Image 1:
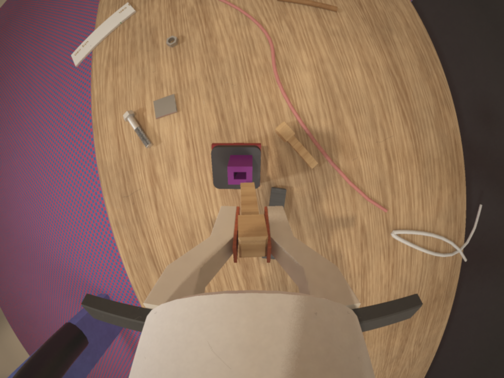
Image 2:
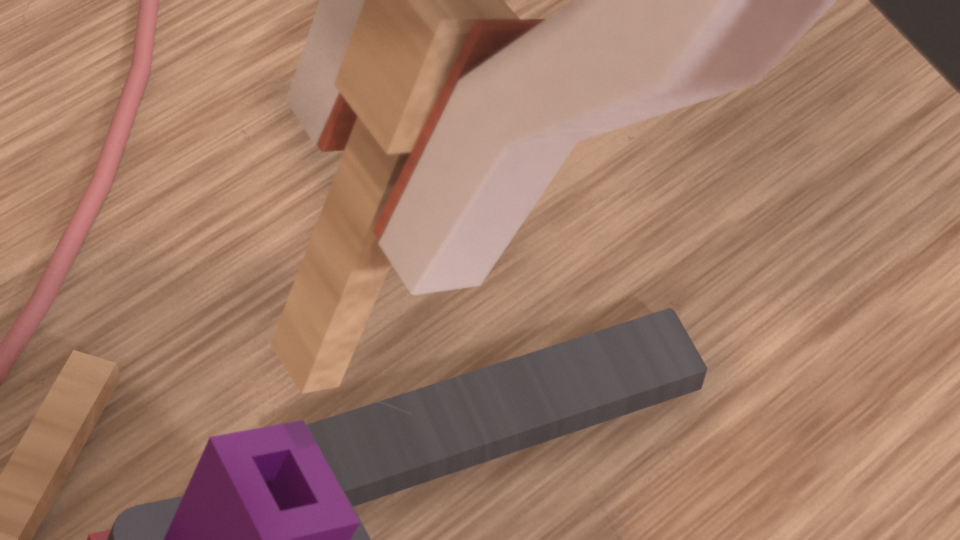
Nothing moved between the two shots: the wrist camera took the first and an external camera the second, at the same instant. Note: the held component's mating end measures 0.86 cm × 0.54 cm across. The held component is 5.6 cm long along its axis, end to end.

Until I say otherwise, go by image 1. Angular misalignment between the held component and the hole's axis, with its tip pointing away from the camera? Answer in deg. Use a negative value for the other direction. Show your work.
If it were straight, the held component would be seen about 29° from end-on
It's seen about 28° from end-on
Its back end leans 29 - 28 = 1° towards the camera, so its tip points away from the camera
Final answer: 1

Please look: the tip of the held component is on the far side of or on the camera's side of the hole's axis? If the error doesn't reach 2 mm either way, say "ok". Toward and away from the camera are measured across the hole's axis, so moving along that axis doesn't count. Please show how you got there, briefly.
Image 1: tip at x=247, y=186, hole at x=239, y=175
Image 2: tip at x=304, y=365, hole at x=285, y=479
Let g be the gap along the axis, d the offset away from image 1's camera, and s the offset to the right in image 1
s ≈ 5.5 mm
In image 1 it looks 6.2 mm out along the axis: 0.44 g + 0.9 d - 0.04 s = 6.2
In image 2 it looks 13.6 mm out along the axis: 0.68 g + 0.49 d + 0.55 s = 13.6
Solving: g = 16.1 mm, d = -0.7 mm
Final answer: ok

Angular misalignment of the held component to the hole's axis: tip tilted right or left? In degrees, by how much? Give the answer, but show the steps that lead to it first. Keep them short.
Tip at x=247, y=186
50 mm back along its center line: x=252, y=240
If it were straight, that would be at x=245, y=240
The difference has a component of 7.0 px right
At about 2.28 px/mm, that's 7.0 / 2.28 = 3.1 mm
Its back end leans asin(3.1 / 50) = 4° that way, so its tip points left
Final answer: 4 degrees left

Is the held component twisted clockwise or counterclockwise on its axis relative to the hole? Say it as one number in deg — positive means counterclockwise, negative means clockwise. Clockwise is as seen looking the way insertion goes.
1
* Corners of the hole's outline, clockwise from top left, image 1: x=233, y=172, x=246, y=172, x=246, y=179, x=233, y=179
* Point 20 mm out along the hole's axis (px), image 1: x=238, y=189
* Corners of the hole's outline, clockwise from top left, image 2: x=251, y=456, x=289, y=449, x=318, y=502, x=280, y=511
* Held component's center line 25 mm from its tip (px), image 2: x=366, y=213
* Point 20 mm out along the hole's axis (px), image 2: x=336, y=378
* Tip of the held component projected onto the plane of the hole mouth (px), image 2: x=264, y=447
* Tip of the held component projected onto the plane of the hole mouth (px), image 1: x=247, y=175

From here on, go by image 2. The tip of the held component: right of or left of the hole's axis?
Left

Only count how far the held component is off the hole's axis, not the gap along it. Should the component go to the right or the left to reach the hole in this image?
The right
